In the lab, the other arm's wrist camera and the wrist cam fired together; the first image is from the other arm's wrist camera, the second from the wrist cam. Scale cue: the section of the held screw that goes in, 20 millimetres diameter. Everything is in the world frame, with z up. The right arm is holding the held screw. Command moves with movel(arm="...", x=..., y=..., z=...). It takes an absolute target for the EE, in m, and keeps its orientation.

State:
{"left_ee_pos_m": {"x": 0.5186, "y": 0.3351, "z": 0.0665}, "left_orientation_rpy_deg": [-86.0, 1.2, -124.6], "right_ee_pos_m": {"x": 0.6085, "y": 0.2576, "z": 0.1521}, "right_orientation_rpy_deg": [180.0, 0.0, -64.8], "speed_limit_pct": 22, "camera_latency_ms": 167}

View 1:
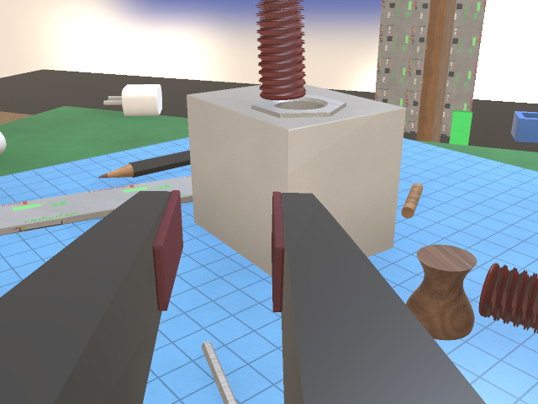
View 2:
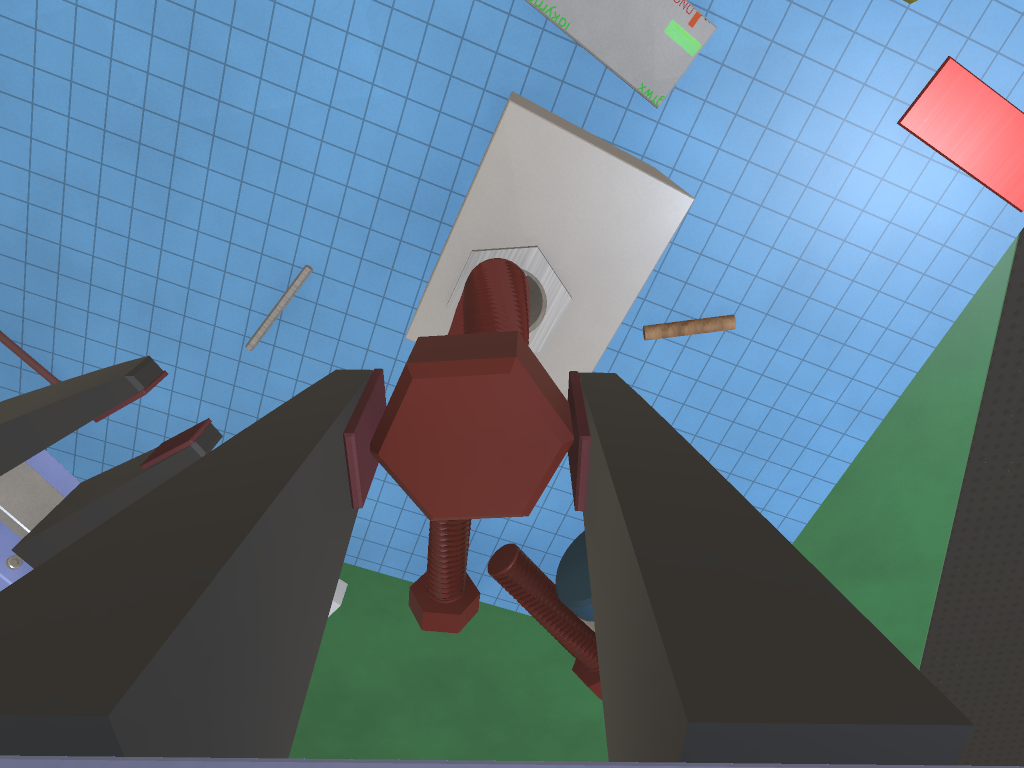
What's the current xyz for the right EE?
{"x": 0.6085, "y": 0.2576, "z": 0.1521}
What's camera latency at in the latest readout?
167 ms
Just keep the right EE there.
movel(arm="right", x=0.6085, y=0.2576, z=0.1521)
